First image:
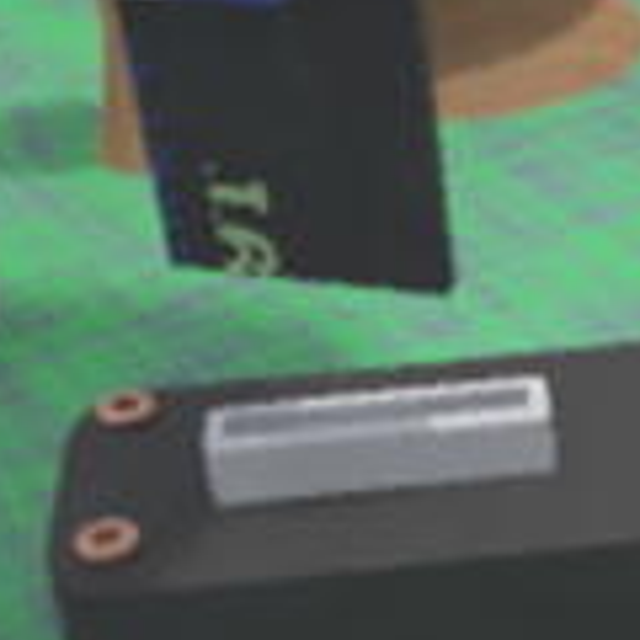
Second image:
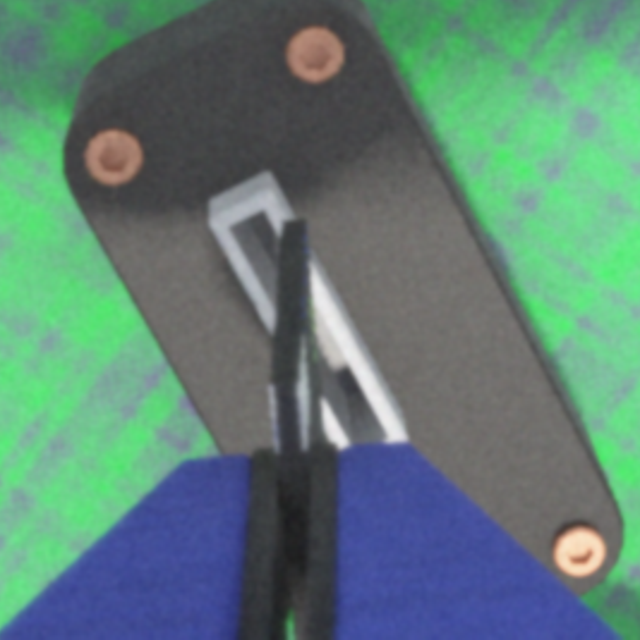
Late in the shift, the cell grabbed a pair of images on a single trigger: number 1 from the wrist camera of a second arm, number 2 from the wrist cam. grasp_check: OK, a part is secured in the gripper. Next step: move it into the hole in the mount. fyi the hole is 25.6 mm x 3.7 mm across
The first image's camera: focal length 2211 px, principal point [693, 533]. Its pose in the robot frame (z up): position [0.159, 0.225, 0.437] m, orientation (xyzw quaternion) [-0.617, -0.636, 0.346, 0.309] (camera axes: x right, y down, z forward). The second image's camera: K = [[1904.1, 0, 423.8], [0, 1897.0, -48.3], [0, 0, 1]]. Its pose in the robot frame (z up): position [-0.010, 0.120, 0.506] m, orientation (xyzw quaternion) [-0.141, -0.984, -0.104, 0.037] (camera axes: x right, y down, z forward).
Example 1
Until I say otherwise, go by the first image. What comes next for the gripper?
Swing the part's tail end 3 deg to the far side, pivoting on its leading end. Roll it 22 deg counterclockwise, as seen from its tail end. Shift the part 3.7 mm right and 1.1 mm to the near side. Then guide it straight in.
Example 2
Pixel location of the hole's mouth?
[376, 411]
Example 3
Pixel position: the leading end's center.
[312, 277]
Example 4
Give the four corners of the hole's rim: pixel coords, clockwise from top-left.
[222, 415], [528, 384], [531, 407], [221, 438]
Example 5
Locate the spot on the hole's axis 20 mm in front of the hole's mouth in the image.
[347, 193]
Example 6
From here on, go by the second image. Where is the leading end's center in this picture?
[305, 350]
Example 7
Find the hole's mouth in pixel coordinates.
[310, 334]
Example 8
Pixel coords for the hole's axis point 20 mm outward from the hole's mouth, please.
[320, 429]
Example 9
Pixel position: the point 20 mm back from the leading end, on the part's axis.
[302, 462]
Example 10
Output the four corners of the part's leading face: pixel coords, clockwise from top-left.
[281, 219], [306, 217], [329, 478], [305, 480]
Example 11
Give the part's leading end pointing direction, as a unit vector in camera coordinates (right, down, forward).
[-0.05, -0.21, 0.98]
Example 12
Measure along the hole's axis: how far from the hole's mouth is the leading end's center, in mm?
12.5 mm
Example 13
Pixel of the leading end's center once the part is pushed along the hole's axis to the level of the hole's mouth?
[300, 296]
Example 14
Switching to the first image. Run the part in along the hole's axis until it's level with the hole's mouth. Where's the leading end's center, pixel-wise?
[332, 410]
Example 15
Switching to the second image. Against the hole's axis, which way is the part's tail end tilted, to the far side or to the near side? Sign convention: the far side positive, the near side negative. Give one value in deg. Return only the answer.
1
